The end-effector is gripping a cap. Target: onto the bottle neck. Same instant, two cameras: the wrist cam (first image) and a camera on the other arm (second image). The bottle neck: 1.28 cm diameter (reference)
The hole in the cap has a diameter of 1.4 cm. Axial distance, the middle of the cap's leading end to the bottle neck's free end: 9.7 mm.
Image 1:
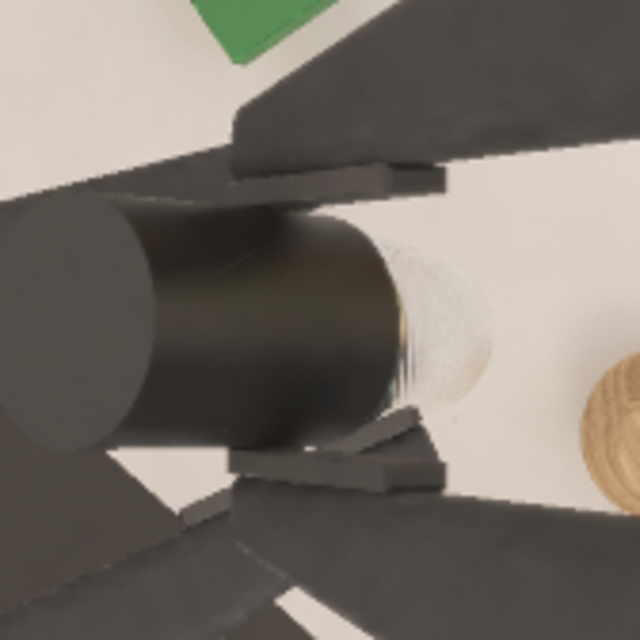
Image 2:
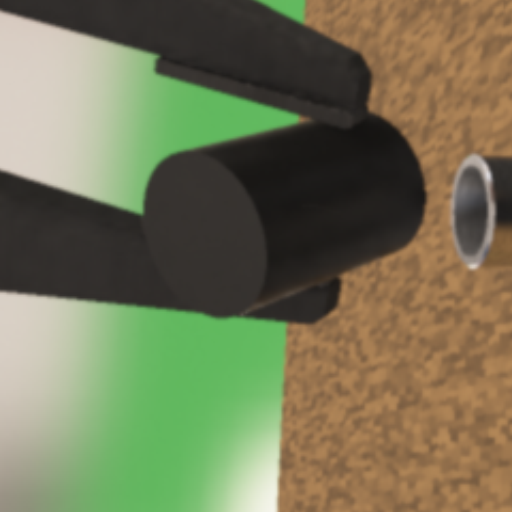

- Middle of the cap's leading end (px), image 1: (315, 330)
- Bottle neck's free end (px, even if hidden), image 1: (251, 328)
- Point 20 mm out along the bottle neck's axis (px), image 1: (188, 326)
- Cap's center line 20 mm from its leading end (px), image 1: (106, 321)
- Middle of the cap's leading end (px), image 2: (369, 182)
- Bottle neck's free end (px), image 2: (470, 211)
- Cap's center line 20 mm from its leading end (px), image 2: (230, 227)
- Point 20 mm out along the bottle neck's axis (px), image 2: (289, 209)
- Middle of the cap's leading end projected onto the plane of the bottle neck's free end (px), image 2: (451, 184)
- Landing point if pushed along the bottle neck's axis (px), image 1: (339, 331)

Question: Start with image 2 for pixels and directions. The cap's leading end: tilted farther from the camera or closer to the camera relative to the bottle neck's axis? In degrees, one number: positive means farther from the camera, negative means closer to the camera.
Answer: 30

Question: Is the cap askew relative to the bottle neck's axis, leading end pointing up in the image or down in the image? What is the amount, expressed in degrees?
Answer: Up, 14 degrees

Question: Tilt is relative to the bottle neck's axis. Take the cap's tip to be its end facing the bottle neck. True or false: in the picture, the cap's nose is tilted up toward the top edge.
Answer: True

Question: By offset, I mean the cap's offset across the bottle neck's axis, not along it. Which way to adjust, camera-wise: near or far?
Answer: Near.

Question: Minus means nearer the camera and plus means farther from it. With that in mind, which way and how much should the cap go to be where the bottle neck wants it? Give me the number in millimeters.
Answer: -6.2 mm

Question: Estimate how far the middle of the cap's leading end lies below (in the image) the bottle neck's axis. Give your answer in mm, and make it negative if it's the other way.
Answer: -3.0

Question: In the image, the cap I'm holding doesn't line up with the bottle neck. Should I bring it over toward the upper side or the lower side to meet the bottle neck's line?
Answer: lower

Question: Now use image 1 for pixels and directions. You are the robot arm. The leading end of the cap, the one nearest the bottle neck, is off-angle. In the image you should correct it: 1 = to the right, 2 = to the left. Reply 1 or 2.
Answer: 2

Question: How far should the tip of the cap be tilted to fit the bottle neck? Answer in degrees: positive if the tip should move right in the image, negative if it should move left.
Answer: -33°
